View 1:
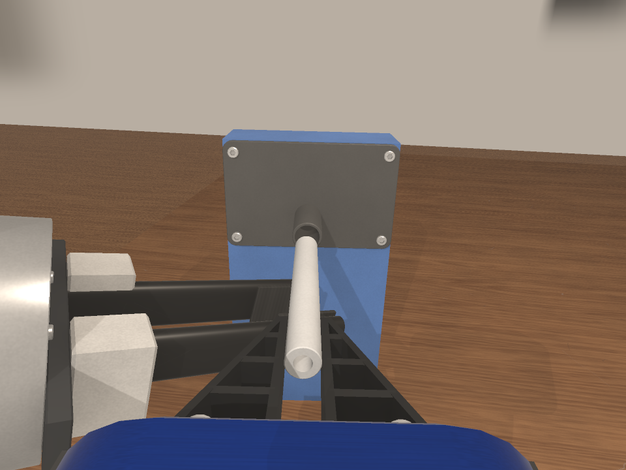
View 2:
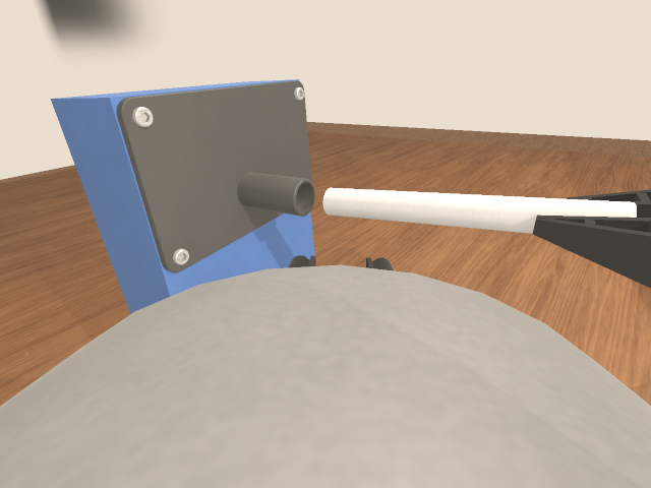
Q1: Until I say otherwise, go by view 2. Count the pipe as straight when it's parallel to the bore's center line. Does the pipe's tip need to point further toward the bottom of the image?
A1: No
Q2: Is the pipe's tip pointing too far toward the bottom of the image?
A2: Yes
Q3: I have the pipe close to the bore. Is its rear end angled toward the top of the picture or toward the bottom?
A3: Top
